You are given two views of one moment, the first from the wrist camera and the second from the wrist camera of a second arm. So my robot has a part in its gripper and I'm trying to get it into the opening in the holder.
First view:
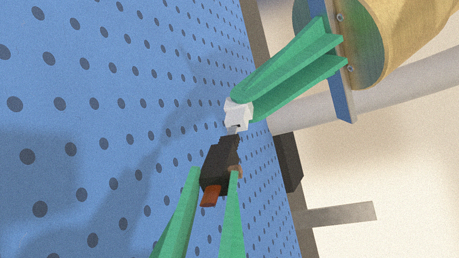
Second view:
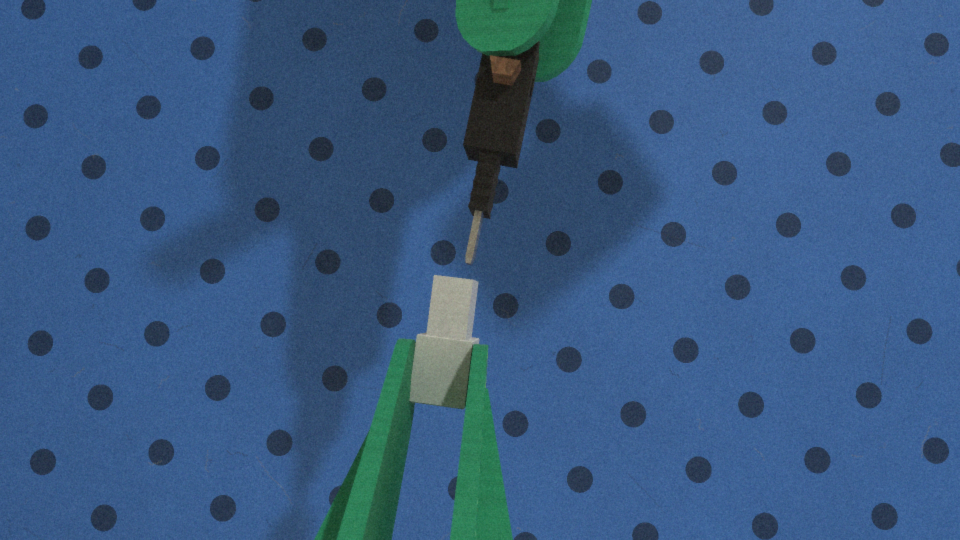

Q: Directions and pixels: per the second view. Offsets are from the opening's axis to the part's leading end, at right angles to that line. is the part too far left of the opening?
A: no

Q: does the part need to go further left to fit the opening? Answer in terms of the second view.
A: yes

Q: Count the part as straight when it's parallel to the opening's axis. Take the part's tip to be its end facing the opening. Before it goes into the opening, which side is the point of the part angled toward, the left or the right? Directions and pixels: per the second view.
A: It's angled toward the left.

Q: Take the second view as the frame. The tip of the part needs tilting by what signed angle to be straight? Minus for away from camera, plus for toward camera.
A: -3°

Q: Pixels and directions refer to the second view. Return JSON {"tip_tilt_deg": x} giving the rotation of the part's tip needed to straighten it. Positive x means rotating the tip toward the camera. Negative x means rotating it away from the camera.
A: {"tip_tilt_deg": -3}

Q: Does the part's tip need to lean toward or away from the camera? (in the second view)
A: It needs to lean away from the camera.
